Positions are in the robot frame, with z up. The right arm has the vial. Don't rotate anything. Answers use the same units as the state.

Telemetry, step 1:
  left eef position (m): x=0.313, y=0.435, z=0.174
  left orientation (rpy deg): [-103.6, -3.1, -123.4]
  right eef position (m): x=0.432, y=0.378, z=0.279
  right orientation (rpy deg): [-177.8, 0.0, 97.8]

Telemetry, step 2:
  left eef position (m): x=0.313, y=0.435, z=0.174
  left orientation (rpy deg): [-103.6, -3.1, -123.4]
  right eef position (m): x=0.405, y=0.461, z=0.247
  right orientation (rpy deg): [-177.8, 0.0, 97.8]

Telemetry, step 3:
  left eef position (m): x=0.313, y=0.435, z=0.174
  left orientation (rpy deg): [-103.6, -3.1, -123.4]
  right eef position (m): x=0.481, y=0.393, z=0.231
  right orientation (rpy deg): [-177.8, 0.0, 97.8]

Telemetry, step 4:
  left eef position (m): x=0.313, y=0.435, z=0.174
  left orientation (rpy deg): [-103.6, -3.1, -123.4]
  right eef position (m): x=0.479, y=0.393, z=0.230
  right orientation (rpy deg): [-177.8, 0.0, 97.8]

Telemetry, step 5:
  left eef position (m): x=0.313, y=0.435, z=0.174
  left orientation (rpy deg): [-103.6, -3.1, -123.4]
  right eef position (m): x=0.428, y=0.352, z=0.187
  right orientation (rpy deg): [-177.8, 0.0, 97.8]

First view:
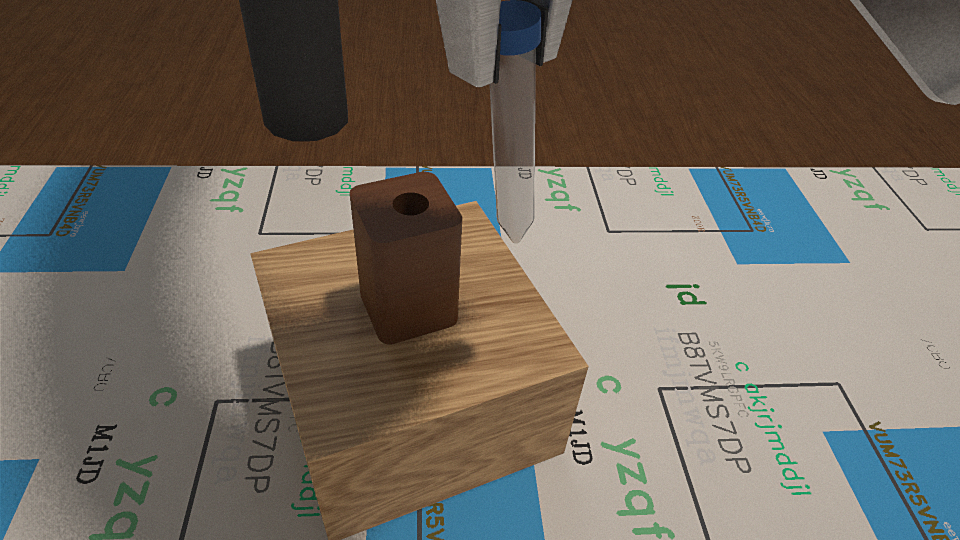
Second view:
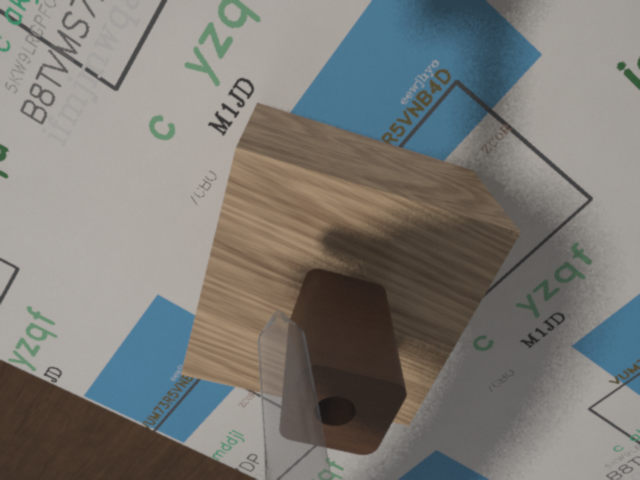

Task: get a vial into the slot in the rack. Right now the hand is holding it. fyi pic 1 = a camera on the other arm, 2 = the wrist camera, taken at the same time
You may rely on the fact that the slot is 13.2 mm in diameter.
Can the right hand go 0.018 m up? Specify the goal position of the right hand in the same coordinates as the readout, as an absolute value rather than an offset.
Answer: x=0.428, y=0.352, z=0.205
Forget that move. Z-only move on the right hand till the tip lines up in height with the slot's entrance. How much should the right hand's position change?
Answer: x=0.000, y=0.000, z=0.000
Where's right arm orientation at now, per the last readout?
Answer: [-177.8, 0.0, 97.8]
